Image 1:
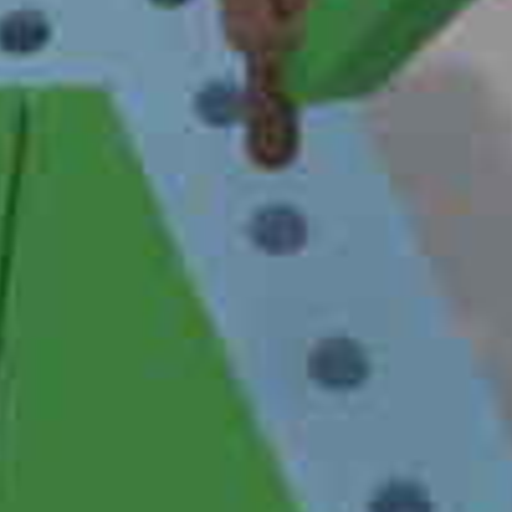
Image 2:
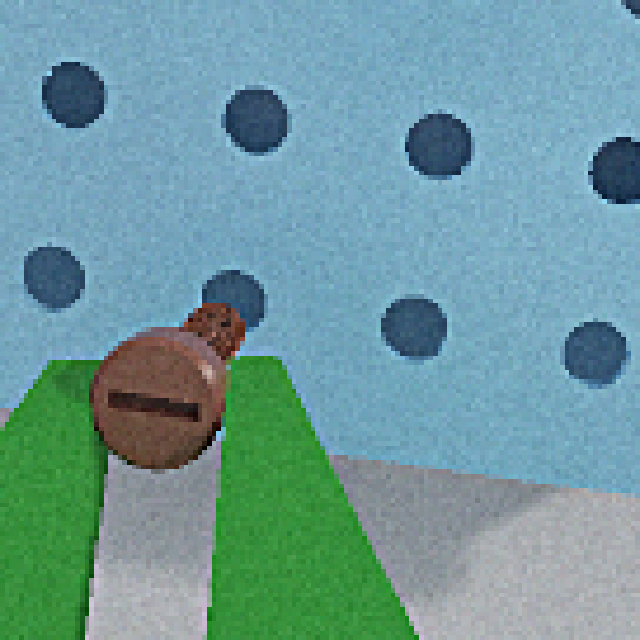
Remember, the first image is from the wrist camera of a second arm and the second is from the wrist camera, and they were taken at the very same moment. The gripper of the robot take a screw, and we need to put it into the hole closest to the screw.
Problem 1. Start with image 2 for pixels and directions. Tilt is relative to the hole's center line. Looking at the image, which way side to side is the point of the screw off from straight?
Right
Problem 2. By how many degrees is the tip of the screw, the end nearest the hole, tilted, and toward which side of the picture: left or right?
4° to the right
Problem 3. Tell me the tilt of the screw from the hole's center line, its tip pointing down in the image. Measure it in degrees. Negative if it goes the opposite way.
-1
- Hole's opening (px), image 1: (279, 228)
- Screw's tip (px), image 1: (272, 150)
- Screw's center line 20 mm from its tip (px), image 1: (272, 34)
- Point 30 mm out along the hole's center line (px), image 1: (265, 48)
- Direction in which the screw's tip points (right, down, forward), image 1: [-0.01, 0.57, 0.82]
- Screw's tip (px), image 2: (216, 331)
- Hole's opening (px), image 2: (232, 304)
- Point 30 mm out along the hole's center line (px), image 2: (197, 372)
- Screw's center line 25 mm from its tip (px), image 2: (158, 400)
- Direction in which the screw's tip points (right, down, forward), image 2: [0.10, -0.16, 0.98]
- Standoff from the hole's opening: 13.9 mm
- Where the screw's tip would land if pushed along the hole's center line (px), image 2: (230, 302)
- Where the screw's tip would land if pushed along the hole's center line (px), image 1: (278, 230)
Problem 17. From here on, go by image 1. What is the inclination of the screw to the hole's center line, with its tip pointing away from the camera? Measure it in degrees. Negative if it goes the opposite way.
3
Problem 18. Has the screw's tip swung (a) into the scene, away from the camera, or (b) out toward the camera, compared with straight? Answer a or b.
a
